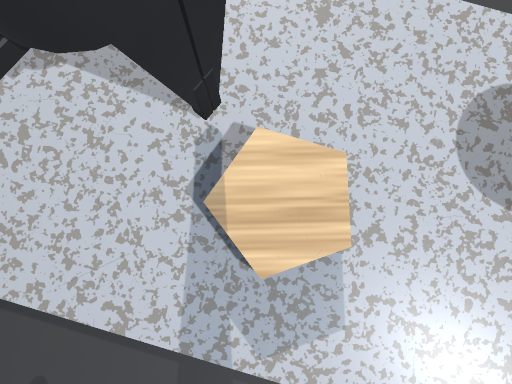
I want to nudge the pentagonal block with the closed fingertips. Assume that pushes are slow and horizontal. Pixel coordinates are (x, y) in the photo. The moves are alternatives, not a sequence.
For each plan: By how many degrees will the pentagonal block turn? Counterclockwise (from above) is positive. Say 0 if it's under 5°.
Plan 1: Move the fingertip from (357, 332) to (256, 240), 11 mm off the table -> -26
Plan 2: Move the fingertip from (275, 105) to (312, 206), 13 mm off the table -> -24
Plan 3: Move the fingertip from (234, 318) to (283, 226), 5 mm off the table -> 14
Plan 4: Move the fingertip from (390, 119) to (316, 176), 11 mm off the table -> 0
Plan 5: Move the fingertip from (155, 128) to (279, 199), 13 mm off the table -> 0
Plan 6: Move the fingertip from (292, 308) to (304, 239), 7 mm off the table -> 17
